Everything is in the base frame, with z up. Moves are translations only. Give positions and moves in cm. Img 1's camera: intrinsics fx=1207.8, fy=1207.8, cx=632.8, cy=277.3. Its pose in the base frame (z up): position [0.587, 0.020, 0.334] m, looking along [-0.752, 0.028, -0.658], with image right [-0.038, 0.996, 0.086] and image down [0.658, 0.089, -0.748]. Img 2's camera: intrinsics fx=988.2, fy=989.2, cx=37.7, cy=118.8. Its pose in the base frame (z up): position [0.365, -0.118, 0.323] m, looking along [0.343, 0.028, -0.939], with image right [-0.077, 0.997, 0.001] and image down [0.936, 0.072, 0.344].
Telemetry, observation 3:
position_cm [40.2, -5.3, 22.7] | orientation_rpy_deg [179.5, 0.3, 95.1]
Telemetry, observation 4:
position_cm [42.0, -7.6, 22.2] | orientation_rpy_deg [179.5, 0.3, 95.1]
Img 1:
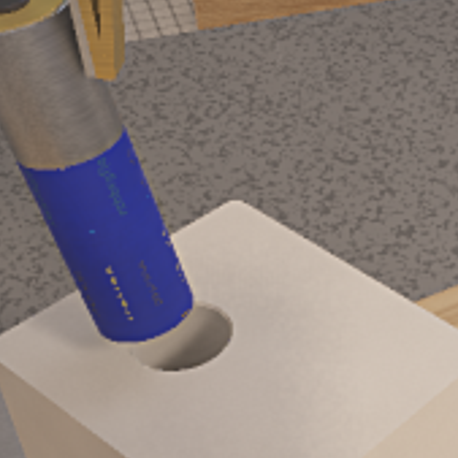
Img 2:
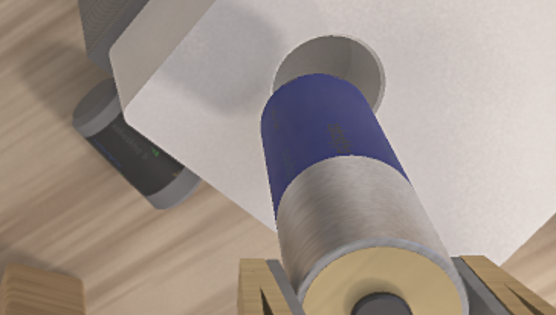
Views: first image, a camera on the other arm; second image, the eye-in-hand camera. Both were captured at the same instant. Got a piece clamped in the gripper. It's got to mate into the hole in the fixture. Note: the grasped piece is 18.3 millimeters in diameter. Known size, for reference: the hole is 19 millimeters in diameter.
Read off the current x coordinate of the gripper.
42.0 cm
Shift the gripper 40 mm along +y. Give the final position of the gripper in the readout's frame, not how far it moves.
[42.0, -3.6, 22.2]
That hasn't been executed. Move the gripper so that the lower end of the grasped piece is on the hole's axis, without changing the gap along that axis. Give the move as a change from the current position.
[-0.4, 0.4, 0.0]
